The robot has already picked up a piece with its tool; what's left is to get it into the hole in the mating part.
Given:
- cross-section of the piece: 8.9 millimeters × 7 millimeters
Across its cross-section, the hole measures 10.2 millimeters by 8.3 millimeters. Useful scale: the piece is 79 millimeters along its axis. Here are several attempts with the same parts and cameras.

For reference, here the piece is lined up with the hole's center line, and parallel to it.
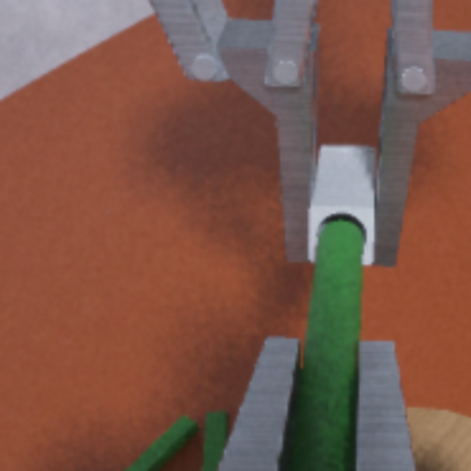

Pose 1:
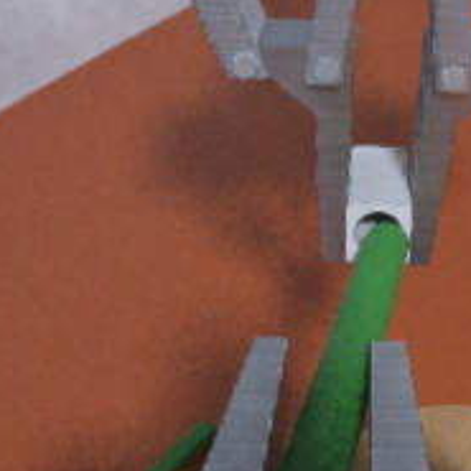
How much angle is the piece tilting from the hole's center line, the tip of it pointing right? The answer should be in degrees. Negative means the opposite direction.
9
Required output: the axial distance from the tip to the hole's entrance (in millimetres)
3.5 mm

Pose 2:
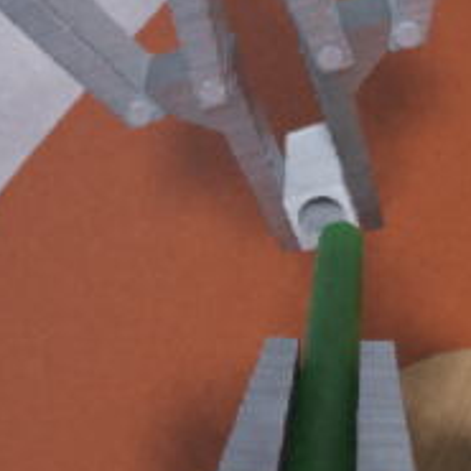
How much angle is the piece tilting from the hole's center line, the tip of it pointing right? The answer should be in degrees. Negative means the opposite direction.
4
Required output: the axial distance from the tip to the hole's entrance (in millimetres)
10.1 mm

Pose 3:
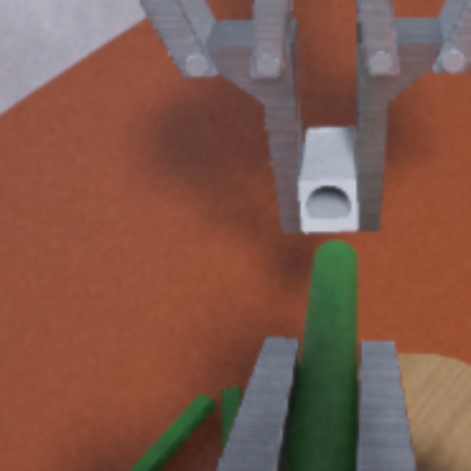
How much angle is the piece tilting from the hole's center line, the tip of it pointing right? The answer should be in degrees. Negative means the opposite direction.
1
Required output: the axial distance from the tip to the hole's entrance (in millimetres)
24.2 mm

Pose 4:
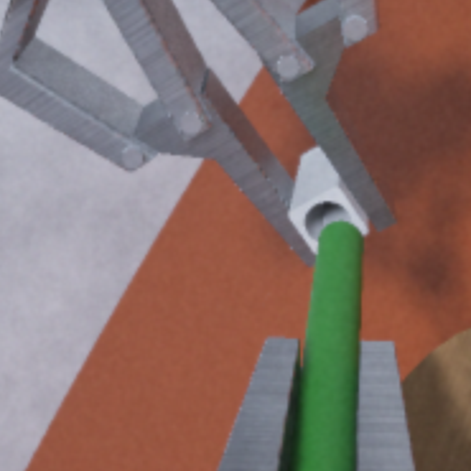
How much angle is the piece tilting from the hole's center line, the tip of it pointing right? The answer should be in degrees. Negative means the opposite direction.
0
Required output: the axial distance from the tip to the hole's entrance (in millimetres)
13.6 mm
